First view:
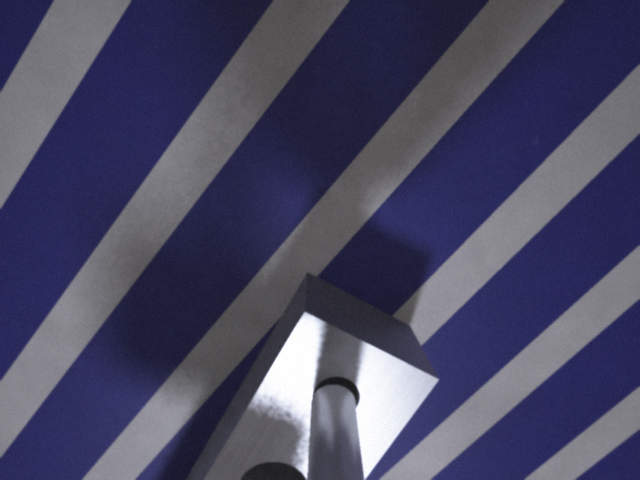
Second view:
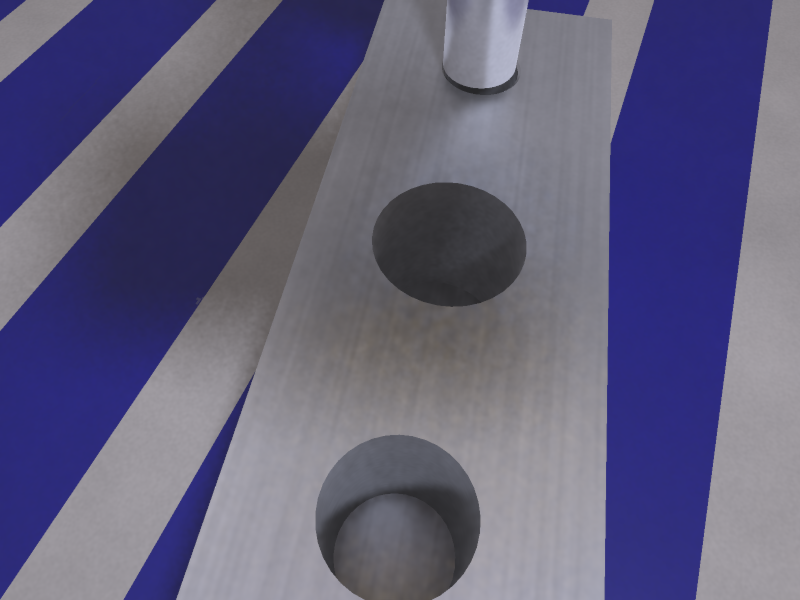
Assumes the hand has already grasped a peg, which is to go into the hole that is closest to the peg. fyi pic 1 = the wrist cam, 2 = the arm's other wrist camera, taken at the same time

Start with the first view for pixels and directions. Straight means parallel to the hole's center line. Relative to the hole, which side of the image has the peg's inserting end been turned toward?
Right
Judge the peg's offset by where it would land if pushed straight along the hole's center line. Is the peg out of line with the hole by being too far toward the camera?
No
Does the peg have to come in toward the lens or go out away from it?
in
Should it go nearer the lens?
Yes
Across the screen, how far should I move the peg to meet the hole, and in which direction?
1.0 mm to the right
